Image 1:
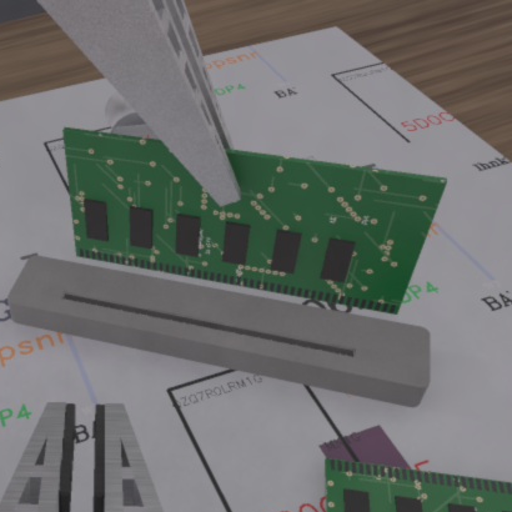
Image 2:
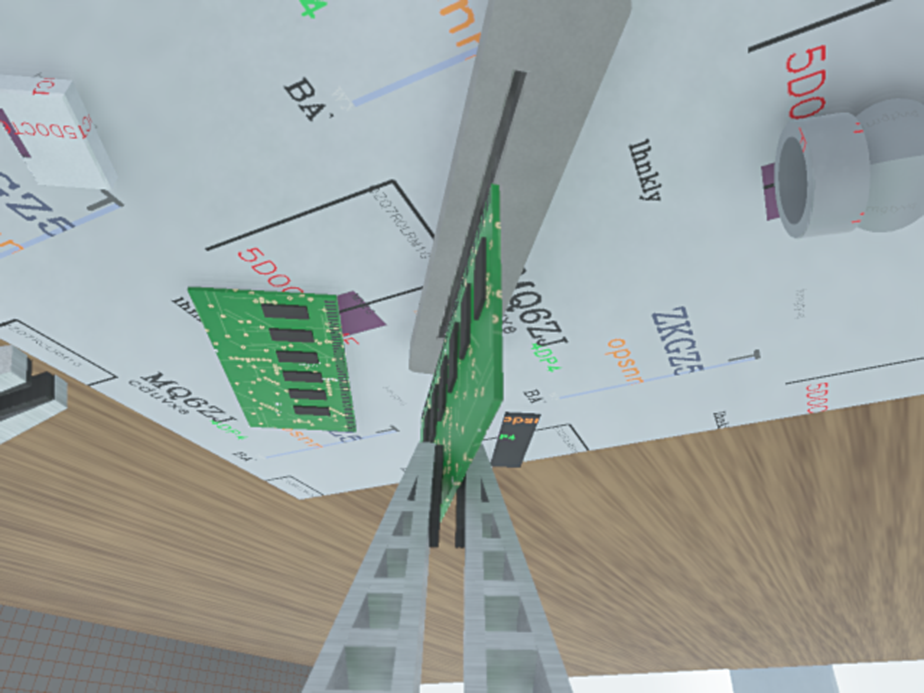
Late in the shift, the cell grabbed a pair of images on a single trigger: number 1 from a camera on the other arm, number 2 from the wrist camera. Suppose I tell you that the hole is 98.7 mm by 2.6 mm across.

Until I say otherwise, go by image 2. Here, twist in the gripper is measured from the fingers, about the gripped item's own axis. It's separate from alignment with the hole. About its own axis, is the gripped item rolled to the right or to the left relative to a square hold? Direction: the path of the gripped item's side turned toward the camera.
Right
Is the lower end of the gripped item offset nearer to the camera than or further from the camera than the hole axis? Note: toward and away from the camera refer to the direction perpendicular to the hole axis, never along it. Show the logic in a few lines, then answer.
Image 2: leading end at (451, 327), hole at (471, 237)
Image 1: leading end at (228, 282), hole at (201, 322)
Let g be the gap along the axis, d the offset away from image 2's camera, and s the offset to the right in image 2
s ≈ -4.9 mm
In image 2 it looks 22.6 mm out along the axis: 0.73 g + 0.69 d + 0.01 s = 22.6
In image 1 it looks 7.2 mm across the axis (right is positive): 1.0 d - 0.02 s = 7.2
Solving: g = 24.3 mm, d = 7.1 mm
=> Further
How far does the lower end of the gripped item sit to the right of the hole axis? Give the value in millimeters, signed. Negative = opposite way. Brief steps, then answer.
Leading end at (451, 327), hole at (471, 237)
Gap along the axis ≈ 24.5 mm
Pushed straight in, it lands at (453, 254)
Its miss has a component of 17.9 px to the left
Scale that way ≈ 3.68 px/mm
Offset = 17.9 / 3.68 = 4.9 mm
=> -4.9
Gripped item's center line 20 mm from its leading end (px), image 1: (233, 233)
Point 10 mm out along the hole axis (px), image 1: (202, 302)
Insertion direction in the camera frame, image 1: [0.06, 0.69, 0.72]
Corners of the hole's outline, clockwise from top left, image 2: (512, 78), (525, 81), (446, 337), (438, 336)
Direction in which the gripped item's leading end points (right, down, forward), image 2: [0.02, -0.83, 0.56]
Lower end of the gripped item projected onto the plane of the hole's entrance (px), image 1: (222, 334)
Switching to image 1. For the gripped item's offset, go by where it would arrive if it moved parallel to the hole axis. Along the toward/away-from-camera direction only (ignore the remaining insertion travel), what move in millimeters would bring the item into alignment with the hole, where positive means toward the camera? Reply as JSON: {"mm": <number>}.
{"mm": -4.6}
